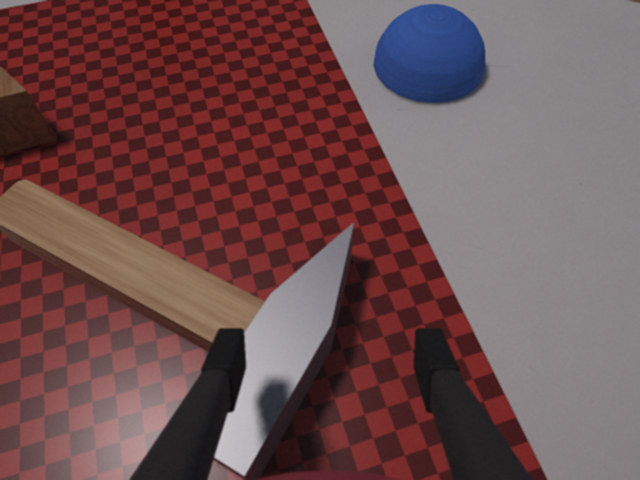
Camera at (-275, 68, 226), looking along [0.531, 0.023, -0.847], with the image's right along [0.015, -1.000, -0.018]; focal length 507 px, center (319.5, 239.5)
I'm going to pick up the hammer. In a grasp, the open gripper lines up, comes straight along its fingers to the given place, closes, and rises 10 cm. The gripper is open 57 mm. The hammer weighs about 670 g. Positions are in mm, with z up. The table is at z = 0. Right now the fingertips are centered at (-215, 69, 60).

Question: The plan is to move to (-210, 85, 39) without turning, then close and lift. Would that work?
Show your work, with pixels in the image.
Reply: Open fingertips: (212, 354) and (361, 354)
Their height above the table: 39 mm
Way in: clear.
Between the pads: nothing. They close 5 mm to the side of it.
Answer: No.

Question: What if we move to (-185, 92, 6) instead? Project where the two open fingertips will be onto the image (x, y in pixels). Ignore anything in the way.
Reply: (217, 327) and (340, 327)

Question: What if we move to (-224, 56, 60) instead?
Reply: (280, 373) and (453, 374)

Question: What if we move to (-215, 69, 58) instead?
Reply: (246, 350) and (413, 350)

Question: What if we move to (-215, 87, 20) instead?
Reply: (213, 382) and (353, 382)

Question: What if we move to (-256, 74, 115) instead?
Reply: (161, 447) and (440, 448)

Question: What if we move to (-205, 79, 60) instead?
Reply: (220, 320) and (382, 319)
